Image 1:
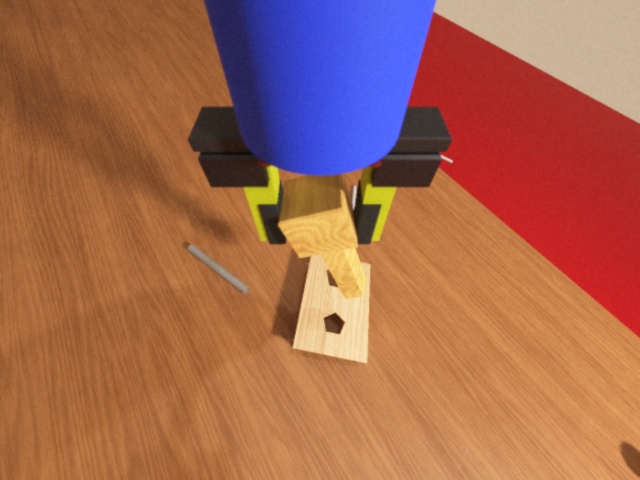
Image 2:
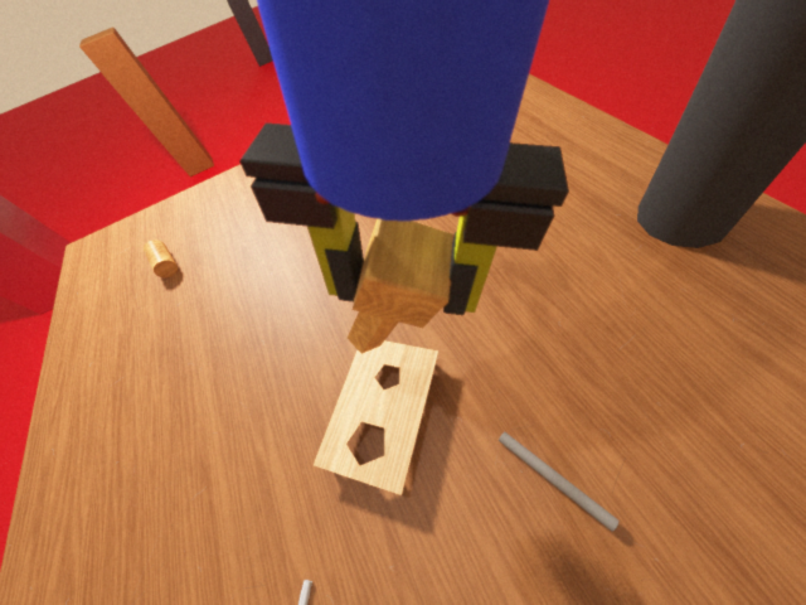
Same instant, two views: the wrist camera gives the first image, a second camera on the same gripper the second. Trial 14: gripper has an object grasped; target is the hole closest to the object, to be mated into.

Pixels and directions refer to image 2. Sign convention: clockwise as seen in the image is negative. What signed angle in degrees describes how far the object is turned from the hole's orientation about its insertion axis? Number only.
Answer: 9

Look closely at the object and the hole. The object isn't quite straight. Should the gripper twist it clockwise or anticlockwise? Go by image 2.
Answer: clockwise

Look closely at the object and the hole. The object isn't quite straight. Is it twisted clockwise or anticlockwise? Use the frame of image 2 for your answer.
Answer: anticlockwise

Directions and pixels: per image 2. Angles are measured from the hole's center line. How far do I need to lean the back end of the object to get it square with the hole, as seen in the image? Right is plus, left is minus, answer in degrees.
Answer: -28°

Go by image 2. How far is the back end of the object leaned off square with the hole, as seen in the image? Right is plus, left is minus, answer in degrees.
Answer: 28°

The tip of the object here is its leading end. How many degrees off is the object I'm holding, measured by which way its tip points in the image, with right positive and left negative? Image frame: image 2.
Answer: -28°

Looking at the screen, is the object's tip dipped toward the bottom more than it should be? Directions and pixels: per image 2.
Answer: No

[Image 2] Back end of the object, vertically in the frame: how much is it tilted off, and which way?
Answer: 7°, down

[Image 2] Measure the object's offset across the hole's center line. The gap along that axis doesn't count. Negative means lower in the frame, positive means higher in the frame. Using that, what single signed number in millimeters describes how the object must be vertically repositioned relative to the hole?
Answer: +2.5 mm

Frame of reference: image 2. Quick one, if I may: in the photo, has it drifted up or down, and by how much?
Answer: Down, 2.5 mm

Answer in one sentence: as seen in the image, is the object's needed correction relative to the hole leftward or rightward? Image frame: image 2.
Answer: Its needed correction is leftward.
